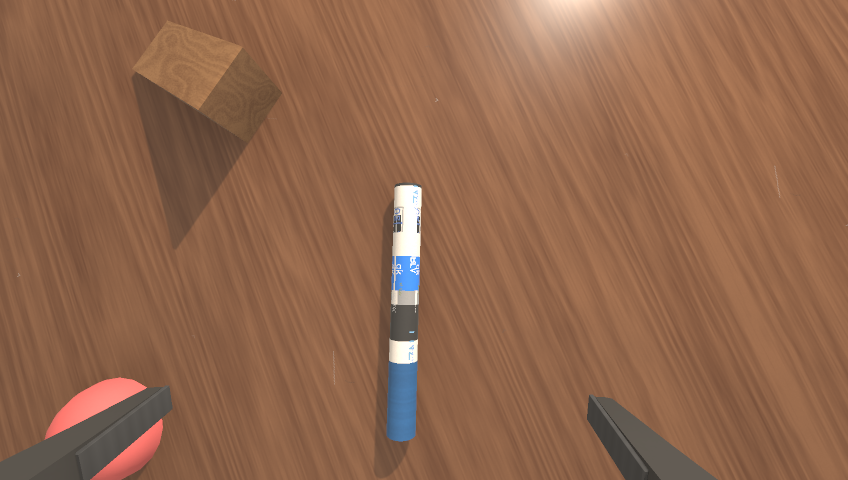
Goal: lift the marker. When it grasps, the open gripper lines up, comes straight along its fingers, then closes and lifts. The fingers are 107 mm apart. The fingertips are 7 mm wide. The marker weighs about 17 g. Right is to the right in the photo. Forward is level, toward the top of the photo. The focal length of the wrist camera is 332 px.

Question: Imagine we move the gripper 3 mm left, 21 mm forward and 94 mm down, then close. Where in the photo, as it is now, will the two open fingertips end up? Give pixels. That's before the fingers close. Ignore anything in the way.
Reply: [304, 291] and [500, 293]

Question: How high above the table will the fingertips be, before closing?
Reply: 19 mm

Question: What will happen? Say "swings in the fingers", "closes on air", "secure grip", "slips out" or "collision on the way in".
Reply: closes on air

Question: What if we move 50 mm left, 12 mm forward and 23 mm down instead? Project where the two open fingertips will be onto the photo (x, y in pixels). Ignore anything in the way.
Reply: [82, 332] and [397, 337]

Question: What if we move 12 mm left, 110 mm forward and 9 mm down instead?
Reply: [181, 29] and [520, 22]

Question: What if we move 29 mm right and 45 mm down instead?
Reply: [333, 354] and [609, 359]
